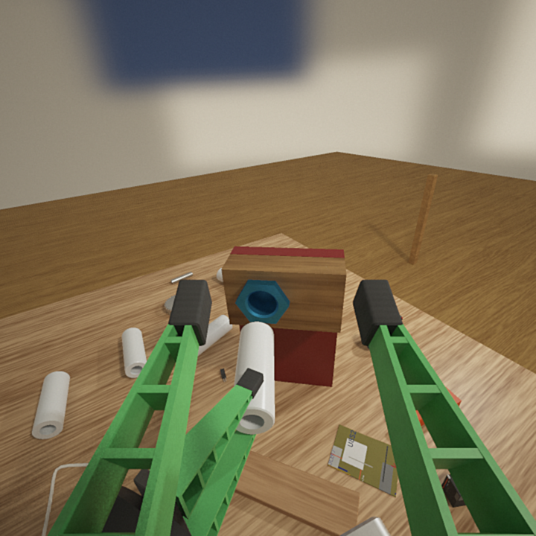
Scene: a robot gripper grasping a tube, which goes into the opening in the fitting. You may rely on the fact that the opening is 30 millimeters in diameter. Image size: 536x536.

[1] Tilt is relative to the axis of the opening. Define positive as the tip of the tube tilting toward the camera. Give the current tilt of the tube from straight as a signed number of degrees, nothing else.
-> -3
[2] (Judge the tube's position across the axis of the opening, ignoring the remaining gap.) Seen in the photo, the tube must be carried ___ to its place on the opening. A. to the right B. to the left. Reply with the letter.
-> B
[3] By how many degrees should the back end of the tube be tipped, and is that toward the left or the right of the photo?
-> 9°, toward the left.
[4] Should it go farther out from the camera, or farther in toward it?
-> Farther in toward the camera, 5.4 mm.
